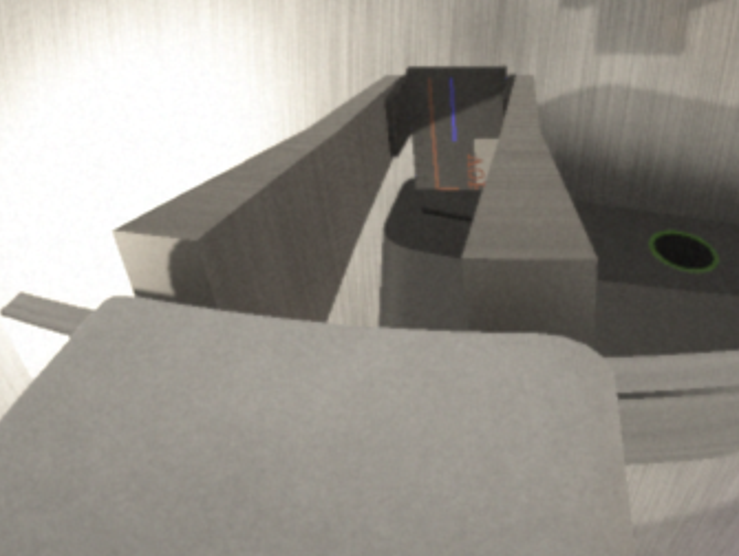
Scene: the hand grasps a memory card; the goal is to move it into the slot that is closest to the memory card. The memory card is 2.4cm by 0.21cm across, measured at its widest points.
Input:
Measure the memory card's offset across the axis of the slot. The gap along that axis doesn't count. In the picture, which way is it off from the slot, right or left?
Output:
left
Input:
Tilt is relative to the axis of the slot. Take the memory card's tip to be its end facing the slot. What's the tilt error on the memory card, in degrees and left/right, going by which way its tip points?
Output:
10.5° right
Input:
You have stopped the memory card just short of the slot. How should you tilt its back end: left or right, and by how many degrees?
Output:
Right, 10.5°
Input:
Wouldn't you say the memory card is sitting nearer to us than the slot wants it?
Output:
Yes
